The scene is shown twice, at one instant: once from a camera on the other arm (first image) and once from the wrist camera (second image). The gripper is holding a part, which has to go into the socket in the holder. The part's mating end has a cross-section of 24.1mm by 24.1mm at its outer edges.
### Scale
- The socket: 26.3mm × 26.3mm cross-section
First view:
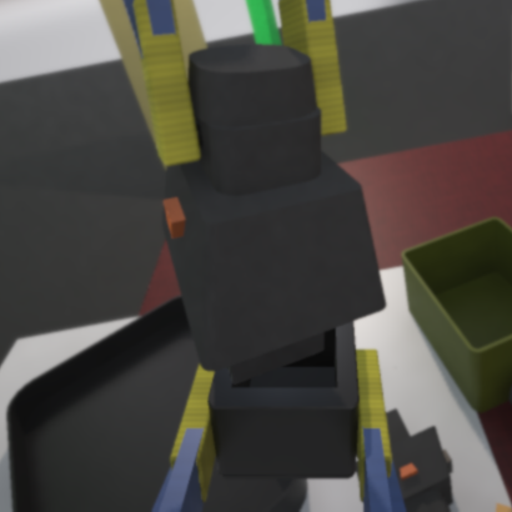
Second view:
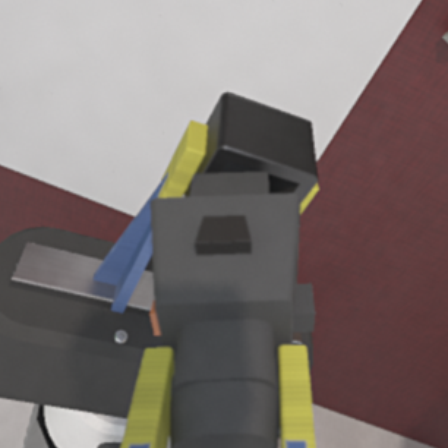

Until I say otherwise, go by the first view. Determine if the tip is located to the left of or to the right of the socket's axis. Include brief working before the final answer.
Tip at (265, 335), socket at (288, 344)
Gap along the axis ≈ 2.8 mm
Pushed straight in, it lands at (265, 342)
Its miss has a component of 22.6 px to the left
Scale that way ≈ 3.7 px/mm
Offset = 22.6 / 3.7 = 6.1 mm
=> left
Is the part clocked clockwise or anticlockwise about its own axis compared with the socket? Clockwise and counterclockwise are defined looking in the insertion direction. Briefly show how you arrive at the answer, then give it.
Across its tip, its midline runs from (223, 349) to (303, 322)
Matched to the socket, that would run from (222, 335) to (307, 335)
So it's rolled about 26° anticlockwise
=> anticlockwise
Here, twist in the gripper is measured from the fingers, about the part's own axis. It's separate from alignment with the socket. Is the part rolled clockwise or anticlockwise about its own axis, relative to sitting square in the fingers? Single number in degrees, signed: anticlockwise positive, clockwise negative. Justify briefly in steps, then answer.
Across its tip, its midline runs from (223, 349) to (303, 322)
Square in the fingers, that would run from (223, 349) to (303, 322)
So it's rolled about 0°
=> 0
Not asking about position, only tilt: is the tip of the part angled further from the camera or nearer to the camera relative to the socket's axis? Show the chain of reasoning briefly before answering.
If it were straight, the part would be seen about 43° from end-on
It's seen about 45° from end-on
Its rear end leans 45 - 43 = 2° further from the camera, so its tip points nearer to the camera
=> nearer
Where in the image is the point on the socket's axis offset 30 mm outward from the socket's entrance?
(284, 255)
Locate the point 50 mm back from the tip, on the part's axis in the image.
(255, 169)
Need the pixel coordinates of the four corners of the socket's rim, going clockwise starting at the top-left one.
(247, 307), (335, 307), (337, 387), (231, 387)
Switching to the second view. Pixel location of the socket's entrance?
(248, 196)
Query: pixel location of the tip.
(231, 197)
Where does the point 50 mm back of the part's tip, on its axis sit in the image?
(228, 342)
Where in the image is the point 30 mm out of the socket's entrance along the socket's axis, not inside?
(247, 274)
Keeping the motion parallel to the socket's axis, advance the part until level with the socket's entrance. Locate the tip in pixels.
(232, 190)
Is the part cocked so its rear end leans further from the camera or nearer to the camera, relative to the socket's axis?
nearer
